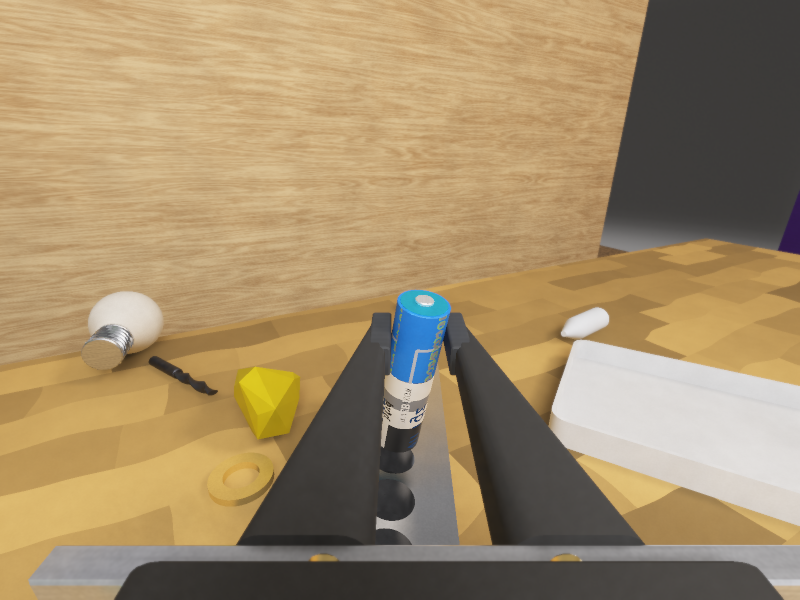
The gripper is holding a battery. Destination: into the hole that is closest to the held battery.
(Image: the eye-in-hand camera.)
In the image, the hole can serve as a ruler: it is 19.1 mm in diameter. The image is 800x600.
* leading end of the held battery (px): (396, 434)
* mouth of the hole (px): (392, 456)
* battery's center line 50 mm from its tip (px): (416, 338)
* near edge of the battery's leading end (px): (393, 452)
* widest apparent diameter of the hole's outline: 44 px
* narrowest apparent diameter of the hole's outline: 32 px
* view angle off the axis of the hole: 48°
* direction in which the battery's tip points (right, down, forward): [-0.15, 0.85, 0.50]
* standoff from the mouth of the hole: 13 mm
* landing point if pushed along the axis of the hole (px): (392, 458)
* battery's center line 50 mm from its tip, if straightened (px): (413, 327)
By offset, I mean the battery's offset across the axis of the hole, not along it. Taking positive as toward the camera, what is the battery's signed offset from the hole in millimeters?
+1 mm
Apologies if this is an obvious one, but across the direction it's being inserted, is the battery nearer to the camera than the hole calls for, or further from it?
nearer
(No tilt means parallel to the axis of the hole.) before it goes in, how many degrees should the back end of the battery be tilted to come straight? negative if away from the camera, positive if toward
-9°
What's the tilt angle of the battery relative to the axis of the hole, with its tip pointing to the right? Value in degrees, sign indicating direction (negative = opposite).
-2
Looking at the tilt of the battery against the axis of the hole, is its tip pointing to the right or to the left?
left
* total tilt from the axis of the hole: 9°
